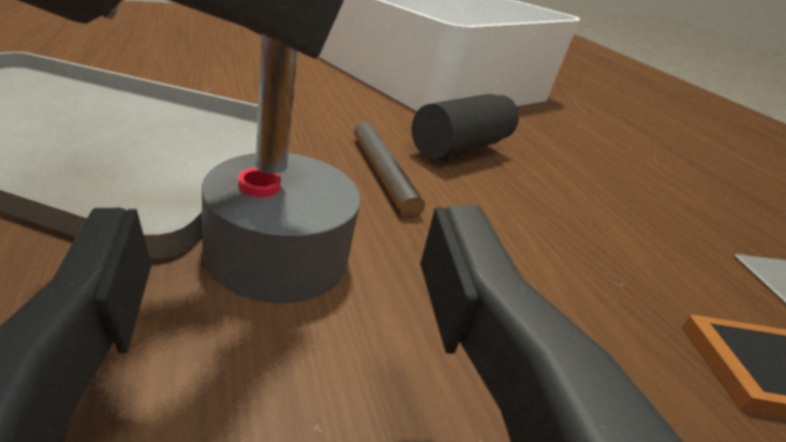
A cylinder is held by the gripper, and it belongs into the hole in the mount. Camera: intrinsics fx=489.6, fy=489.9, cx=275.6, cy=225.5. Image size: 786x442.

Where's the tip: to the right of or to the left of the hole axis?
Right

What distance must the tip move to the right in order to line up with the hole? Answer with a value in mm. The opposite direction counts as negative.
-4

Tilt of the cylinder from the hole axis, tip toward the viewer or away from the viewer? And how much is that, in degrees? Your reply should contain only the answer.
Toward, 1 deg

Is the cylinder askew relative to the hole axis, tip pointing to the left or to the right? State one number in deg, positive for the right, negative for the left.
1

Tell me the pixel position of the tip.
(271, 165)

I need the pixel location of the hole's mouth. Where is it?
(259, 178)

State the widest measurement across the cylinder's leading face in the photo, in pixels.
32 px

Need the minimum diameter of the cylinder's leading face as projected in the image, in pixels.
15 px

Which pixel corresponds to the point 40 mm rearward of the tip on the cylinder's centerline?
(278, 56)

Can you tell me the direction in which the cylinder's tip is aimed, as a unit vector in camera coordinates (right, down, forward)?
[-0.07, 0.82, 0.56]

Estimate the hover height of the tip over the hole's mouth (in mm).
5 mm

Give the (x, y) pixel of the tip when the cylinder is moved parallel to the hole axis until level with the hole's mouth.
(270, 178)
